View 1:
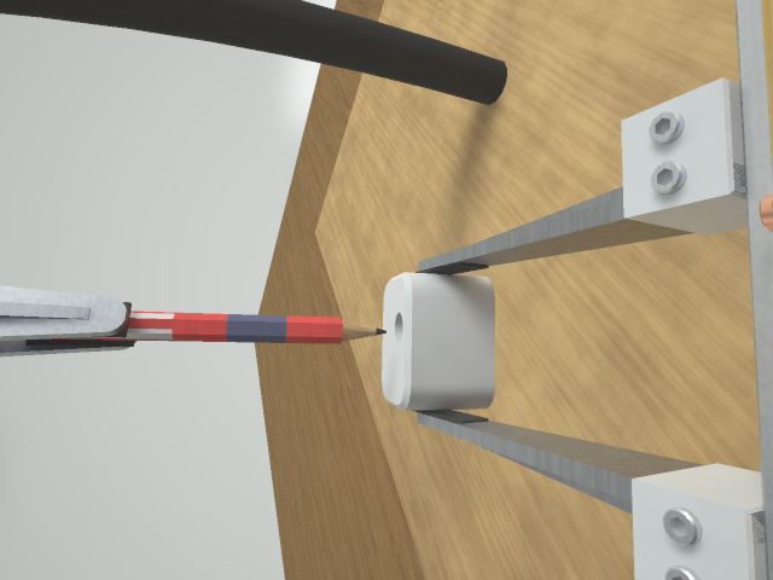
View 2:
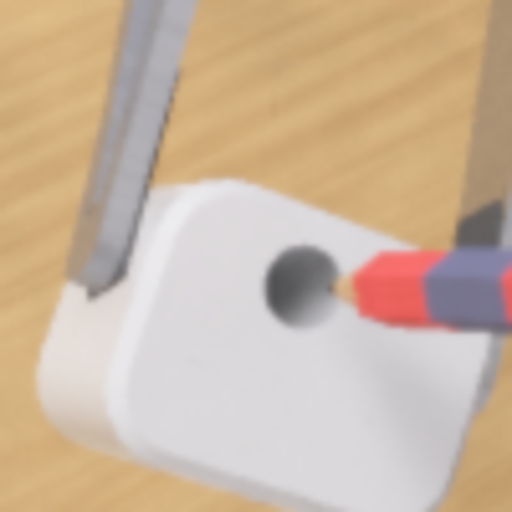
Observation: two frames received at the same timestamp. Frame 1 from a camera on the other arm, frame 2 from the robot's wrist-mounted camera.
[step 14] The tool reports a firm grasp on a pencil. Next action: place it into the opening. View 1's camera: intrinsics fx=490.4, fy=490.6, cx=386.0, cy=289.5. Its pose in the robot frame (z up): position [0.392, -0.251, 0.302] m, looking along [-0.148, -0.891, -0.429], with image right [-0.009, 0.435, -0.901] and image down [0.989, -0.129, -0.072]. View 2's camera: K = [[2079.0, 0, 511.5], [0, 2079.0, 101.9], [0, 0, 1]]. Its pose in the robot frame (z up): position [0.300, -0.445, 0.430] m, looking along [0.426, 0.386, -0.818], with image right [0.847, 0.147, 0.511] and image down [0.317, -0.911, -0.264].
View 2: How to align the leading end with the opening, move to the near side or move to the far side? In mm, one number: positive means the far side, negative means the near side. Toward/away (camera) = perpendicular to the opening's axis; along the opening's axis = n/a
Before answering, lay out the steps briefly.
View 2: leading end at [331, 288], opening at [303, 287]
View 1: leading end at [386, 331], opening at [398, 327]
Let g be the gap along the axis, d the offset away from view 2's camera, and s the offset downward in view 2
s ≈ 0.1 mm
In view 2 it looks 2.8 mm out along the axis: 0.38 g + 0.93 d = 2.8
In view 1 it looks 3.6 mm out along the axis: 0.96 g - 0.09 d + 0.25 s = 3.6
Solving: g = 3.9 mm, d = 1.4 mm
So: -1.4

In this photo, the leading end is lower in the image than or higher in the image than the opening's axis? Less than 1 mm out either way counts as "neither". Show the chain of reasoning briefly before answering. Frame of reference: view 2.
Leading end at [331, 288], opening at [303, 287]
Gap along the axis ≈ 3.9 mm
Pushed straight in, it lands at [316, 288]
Its miss has a component of 0.7 px toward the bottom of the picture
Scale that way ≈ 9.55 px/mm
Offset = 0.7 / 9.55 = 0.1 mm
So: neither

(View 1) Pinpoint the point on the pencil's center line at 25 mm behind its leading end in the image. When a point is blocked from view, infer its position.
[300, 329]

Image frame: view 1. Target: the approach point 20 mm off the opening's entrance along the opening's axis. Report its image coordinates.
[332, 325]

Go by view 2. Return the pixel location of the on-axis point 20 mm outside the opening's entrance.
[382, 288]

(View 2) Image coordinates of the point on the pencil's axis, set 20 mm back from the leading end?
[413, 290]

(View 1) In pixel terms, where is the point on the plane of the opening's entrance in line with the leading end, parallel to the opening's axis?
[398, 332]
